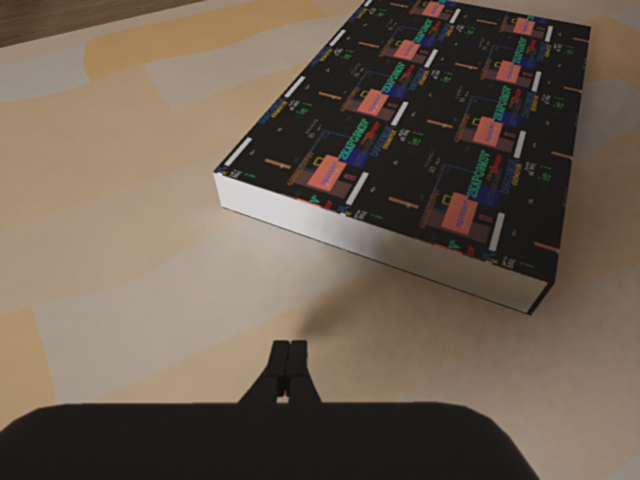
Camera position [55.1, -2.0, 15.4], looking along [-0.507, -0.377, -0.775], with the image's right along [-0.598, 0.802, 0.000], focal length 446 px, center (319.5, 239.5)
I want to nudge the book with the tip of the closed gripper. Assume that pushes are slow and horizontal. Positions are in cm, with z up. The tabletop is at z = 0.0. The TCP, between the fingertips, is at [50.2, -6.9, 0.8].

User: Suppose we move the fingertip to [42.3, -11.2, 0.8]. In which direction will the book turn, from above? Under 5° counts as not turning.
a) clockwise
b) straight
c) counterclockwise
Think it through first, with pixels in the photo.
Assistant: The push goes from [290, 349] to [324, 176].
In the photo, it goes mostly up.
The center of mass is at [431, 104]. Projected to the push's height, it's at [430, 109].
The push's line passes left of the center of mass.
Pushing up, left of the center of mass, turns it clockwise.
Answer: a

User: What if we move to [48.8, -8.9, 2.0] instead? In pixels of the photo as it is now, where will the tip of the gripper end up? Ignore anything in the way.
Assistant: [269, 277]
